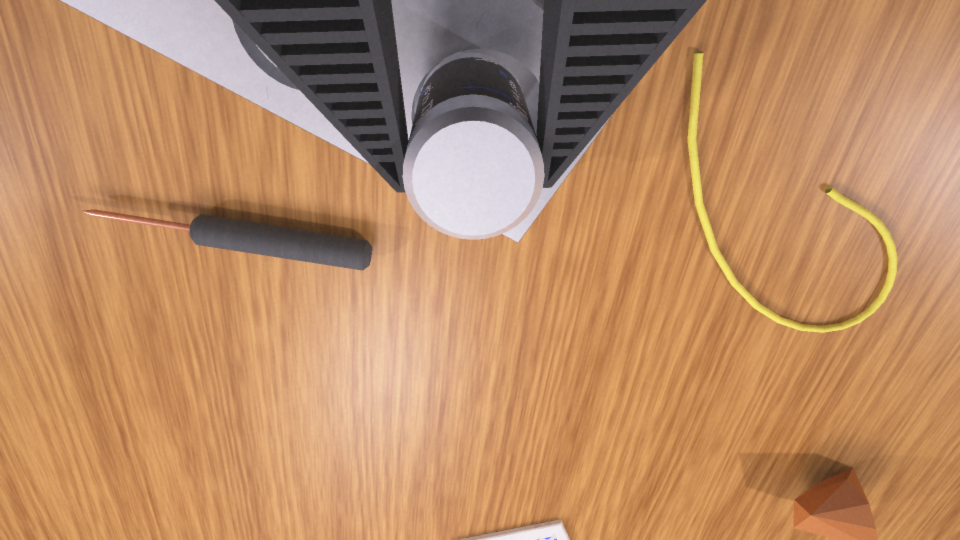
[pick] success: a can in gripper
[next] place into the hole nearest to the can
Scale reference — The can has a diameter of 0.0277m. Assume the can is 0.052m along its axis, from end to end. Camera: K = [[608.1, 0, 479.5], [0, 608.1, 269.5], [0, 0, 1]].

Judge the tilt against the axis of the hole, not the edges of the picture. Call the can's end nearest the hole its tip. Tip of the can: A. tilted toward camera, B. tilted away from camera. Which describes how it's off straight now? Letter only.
B
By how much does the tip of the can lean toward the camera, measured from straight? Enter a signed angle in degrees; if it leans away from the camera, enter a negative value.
-3°
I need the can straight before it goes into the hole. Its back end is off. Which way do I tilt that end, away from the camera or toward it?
Away from the camera.
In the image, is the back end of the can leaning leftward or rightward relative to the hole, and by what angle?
Rightward, 2°
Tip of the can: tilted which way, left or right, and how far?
2° to the left
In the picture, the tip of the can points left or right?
left
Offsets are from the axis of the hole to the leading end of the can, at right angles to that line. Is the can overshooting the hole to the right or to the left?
left
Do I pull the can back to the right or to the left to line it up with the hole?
right
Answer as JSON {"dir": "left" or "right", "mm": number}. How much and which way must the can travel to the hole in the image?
{"dir": "right", "mm": 2.4}
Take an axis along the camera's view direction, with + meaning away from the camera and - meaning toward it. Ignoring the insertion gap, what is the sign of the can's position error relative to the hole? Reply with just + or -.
-
